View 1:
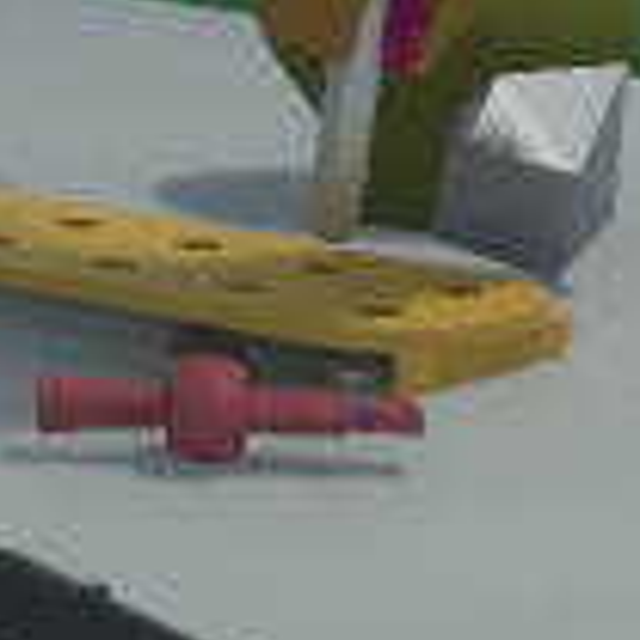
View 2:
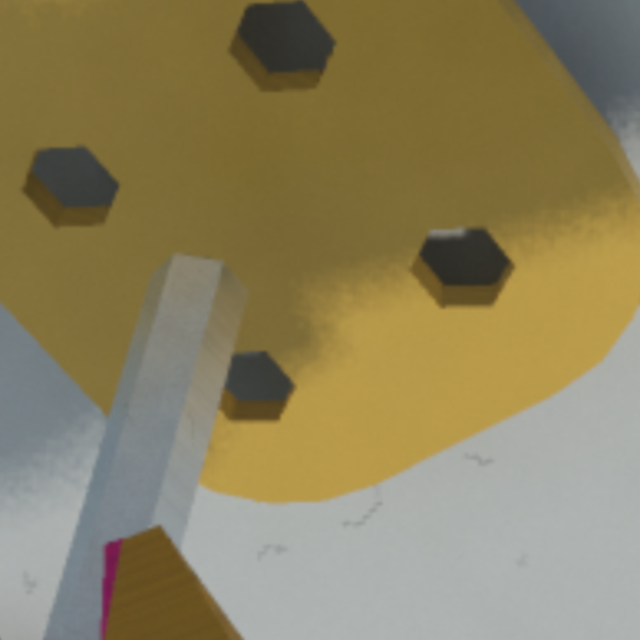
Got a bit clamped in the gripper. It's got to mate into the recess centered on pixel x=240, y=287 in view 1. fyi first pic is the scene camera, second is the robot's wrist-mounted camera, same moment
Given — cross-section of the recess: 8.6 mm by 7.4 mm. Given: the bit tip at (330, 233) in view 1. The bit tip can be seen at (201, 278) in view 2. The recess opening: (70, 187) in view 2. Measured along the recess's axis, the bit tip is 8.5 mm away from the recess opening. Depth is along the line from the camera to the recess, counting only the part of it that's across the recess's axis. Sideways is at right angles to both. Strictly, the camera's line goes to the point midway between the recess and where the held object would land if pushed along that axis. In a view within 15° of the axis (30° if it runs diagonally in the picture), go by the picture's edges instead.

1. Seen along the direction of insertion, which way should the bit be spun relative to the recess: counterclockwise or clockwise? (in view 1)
It should be spun counterclockwise.
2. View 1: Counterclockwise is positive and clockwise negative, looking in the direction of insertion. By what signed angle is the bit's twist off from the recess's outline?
-13°
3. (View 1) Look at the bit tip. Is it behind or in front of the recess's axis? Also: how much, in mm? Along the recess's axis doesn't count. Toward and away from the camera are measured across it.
1.8 mm behind
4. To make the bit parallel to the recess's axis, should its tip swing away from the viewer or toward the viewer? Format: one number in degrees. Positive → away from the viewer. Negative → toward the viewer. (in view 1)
-21
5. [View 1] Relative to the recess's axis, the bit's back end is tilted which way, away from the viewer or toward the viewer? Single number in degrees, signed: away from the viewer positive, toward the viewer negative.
-21
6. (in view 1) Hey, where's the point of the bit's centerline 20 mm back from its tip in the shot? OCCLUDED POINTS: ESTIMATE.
(347, 117)
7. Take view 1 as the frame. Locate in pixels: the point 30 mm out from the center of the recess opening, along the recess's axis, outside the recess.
(251, 87)
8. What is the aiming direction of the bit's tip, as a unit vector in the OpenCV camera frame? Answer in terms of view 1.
[-0.10, 0.86, 0.50]
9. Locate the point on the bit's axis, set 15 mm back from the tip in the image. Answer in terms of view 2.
(156, 437)
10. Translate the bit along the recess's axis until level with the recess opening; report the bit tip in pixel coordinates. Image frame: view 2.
(221, 223)
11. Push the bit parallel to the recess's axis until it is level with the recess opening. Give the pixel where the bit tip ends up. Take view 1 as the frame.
(327, 289)
